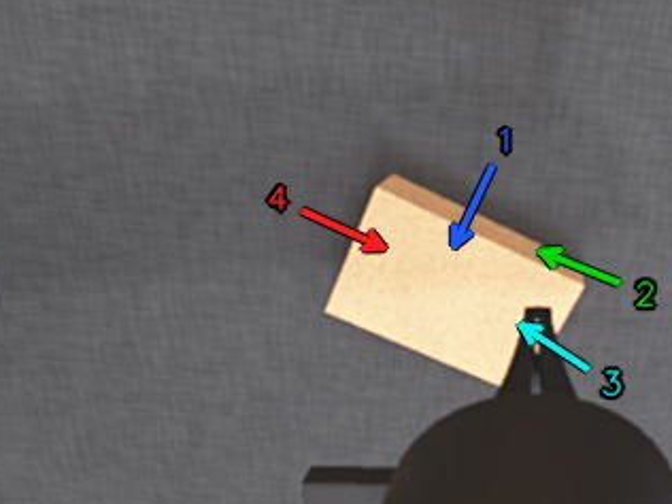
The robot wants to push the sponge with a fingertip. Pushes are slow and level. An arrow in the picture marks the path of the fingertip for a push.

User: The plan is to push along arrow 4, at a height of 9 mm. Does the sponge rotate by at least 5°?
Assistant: No
